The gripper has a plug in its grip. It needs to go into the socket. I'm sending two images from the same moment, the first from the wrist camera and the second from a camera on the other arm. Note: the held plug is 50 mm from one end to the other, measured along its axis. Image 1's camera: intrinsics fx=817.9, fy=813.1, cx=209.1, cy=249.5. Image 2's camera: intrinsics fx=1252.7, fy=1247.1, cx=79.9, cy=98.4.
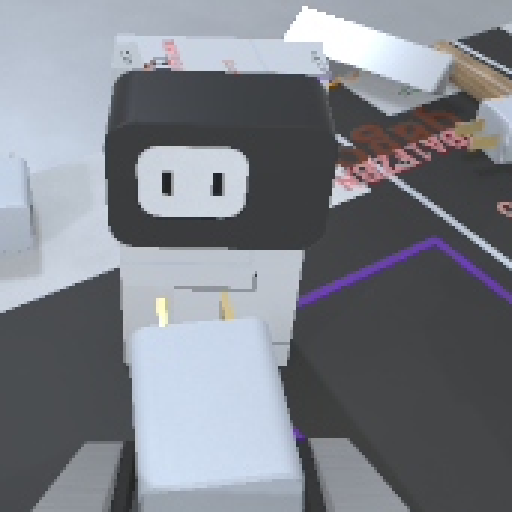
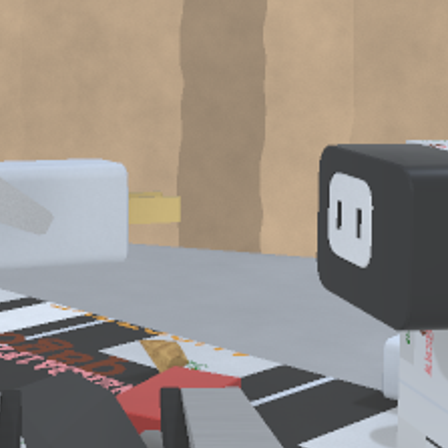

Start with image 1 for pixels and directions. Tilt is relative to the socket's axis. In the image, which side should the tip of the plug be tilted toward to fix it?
Right
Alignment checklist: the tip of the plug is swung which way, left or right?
left
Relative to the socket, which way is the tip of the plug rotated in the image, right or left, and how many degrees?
Left, 6.2 degrees
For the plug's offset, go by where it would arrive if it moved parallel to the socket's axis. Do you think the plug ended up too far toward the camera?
Yes
